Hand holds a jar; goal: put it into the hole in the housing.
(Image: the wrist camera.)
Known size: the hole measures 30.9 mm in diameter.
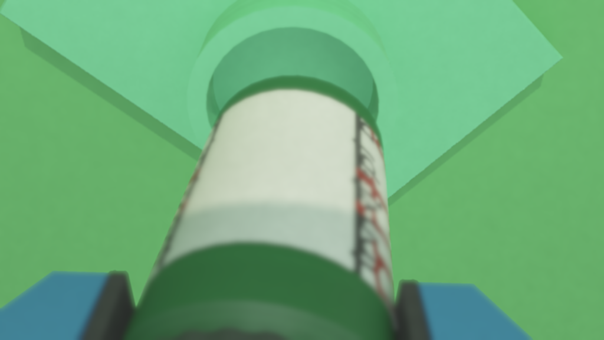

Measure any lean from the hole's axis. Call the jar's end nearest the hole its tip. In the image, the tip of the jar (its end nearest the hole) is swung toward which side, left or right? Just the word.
right
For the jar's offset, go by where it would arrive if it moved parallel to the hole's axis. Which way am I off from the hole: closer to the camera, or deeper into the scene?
Closer to the camera.
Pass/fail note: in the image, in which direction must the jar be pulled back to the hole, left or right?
Left
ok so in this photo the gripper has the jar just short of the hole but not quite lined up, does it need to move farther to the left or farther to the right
farther to the left
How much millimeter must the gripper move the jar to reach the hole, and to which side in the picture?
0.9 mm to the left
